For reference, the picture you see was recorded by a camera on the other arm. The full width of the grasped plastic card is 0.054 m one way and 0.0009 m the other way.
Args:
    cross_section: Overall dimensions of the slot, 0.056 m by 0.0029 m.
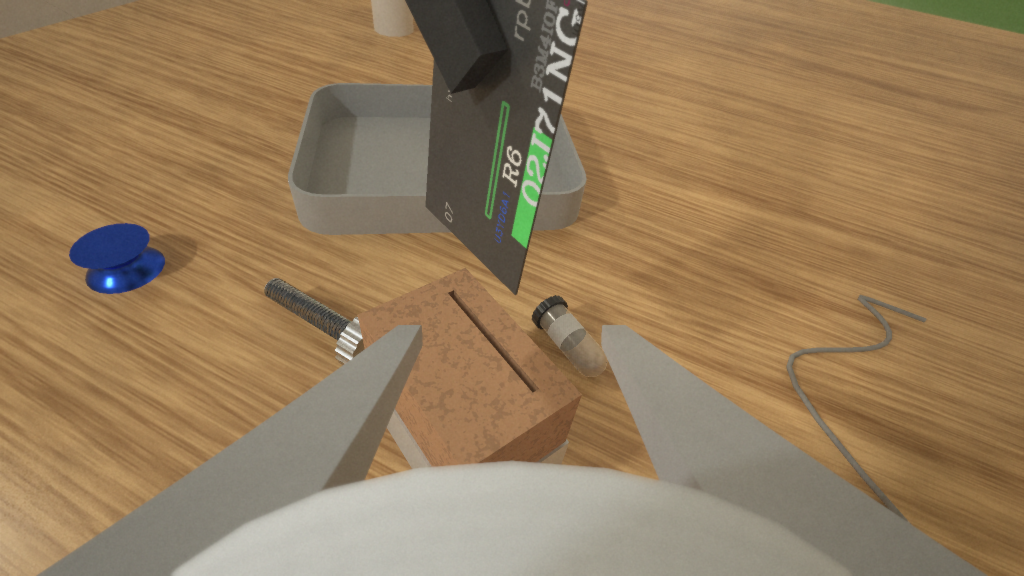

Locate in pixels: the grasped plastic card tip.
[467, 247]
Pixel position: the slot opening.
[490, 337]
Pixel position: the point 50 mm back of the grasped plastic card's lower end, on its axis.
[486, 110]
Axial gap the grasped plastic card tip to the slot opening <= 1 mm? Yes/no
No
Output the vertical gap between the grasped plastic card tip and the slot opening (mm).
32.7 mm
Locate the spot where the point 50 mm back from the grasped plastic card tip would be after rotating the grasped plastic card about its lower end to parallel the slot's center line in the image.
[472, 113]
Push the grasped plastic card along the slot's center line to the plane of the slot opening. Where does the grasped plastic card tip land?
[465, 309]
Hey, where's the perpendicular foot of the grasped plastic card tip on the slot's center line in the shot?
[495, 276]
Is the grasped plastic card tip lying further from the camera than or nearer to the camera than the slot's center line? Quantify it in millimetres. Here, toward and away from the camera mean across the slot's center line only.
Further, 13.4 mm
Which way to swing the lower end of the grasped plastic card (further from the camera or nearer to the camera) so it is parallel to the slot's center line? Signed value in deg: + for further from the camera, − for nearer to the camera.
3.0
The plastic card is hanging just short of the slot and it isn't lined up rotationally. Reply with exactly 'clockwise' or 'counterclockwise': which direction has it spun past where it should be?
counterclockwise
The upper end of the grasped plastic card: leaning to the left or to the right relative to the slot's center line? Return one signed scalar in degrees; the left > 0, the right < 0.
-4.4
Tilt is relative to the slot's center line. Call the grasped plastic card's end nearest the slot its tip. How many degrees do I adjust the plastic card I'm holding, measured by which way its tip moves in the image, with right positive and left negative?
4.4°
